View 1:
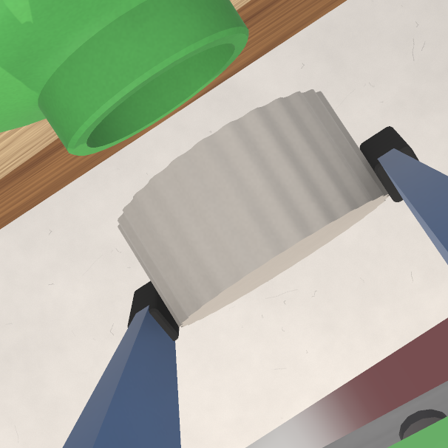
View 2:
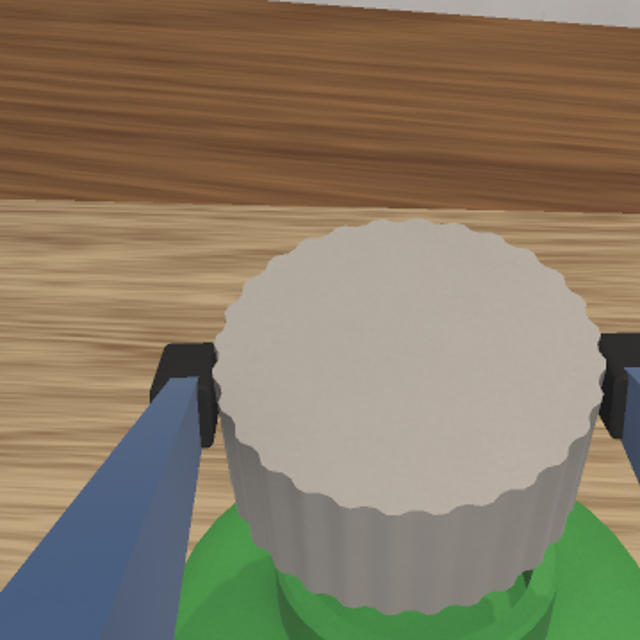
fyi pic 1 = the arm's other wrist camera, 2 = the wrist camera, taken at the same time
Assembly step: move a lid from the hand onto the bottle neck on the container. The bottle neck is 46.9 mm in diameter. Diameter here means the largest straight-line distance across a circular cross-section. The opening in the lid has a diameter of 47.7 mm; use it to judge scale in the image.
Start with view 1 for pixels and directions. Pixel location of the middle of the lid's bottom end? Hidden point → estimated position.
[221, 165]
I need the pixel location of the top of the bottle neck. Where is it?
[161, 97]
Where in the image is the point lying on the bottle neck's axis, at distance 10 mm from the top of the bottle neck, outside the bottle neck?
[186, 136]
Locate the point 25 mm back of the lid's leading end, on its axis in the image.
[282, 261]
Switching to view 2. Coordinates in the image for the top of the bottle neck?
[416, 545]
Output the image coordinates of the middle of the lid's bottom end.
[402, 462]
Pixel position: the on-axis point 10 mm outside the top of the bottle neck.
[419, 505]
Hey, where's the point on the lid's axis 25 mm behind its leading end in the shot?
[406, 354]
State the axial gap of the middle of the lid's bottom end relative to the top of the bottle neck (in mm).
19.5 mm
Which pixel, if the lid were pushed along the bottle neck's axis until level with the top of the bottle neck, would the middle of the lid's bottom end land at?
[398, 544]
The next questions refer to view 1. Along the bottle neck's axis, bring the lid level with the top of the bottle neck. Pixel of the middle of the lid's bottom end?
[172, 90]
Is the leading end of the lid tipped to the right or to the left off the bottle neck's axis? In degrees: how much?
Right, 0.5°
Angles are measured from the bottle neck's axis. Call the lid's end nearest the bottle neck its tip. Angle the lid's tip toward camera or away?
toward
